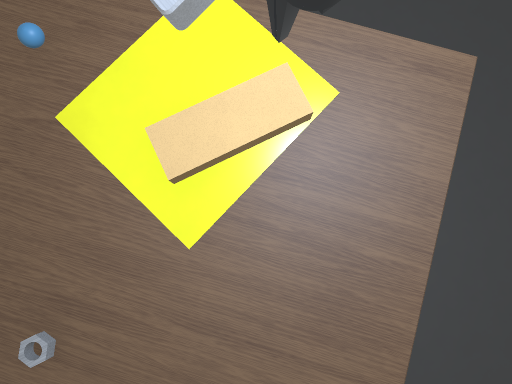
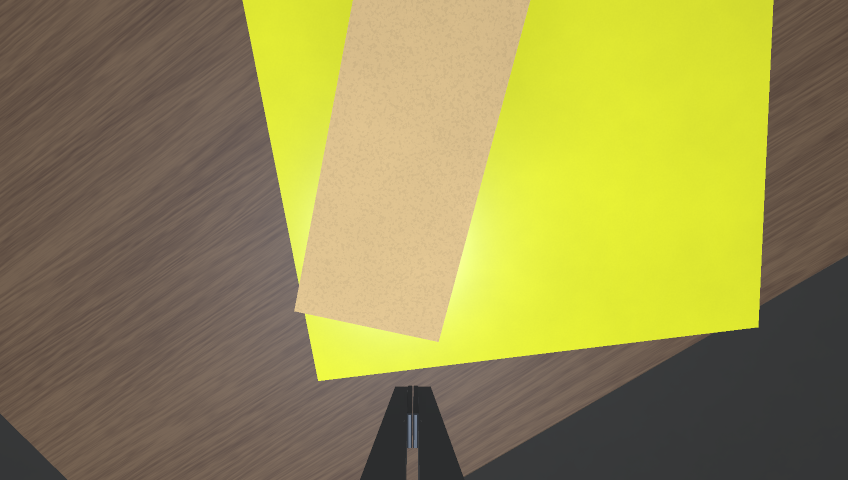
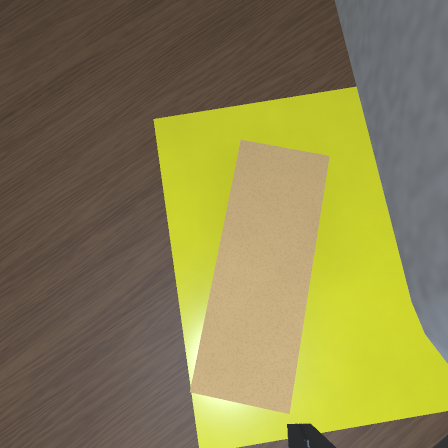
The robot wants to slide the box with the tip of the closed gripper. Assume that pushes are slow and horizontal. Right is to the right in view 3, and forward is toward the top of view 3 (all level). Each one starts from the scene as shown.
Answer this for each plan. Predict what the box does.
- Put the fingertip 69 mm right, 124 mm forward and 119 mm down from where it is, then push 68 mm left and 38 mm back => It slides, and turns counterclockwise by about 15° (seen from above).
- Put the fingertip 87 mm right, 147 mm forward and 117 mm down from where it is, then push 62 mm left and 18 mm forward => It slides, and turns counterclockwise by about 15° (seen from above).
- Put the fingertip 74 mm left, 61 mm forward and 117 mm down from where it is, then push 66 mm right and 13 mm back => It slides, and turns counterclockwise by about 20° (seen from above).
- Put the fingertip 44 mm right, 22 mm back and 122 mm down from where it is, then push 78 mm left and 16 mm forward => It slides, and turns clockwise by about 25° (seen from above).
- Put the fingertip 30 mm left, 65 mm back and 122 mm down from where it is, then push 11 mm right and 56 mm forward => It slides along with almost no turn.
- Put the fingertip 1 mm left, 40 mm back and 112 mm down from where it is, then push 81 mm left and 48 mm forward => It slides, and turns clockwise by about 15° (seen from above).
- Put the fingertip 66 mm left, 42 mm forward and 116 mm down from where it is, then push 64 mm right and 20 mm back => It slides, and turns counterclockwise by about 25° (seen from above).
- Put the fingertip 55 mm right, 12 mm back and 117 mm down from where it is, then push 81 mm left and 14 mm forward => It slides, and turns clockwise by about 25° (seen from above).
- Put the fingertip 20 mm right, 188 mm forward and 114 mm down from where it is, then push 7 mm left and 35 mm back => It slides along with almost no turn.
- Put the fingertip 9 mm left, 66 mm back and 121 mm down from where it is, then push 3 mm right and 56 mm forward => It slides along with almost no turn.
